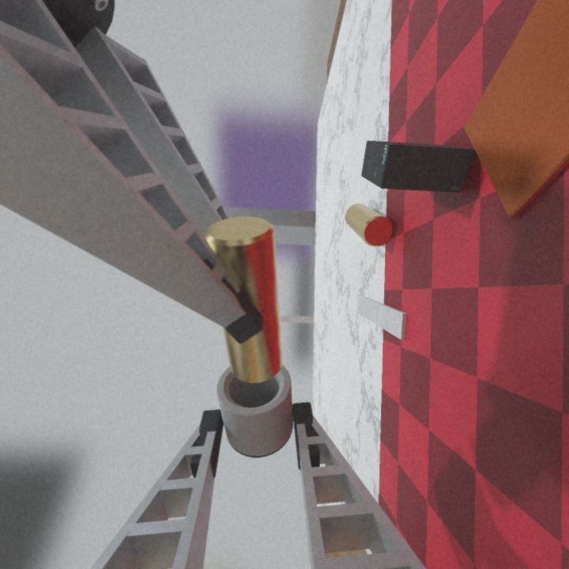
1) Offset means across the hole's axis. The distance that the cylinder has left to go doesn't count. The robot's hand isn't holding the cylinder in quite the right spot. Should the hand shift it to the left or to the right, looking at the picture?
It should shift it to the left.
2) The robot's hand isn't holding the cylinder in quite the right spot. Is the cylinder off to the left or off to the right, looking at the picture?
It's off to the right.
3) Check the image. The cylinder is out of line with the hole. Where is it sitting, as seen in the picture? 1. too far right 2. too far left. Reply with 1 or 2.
1
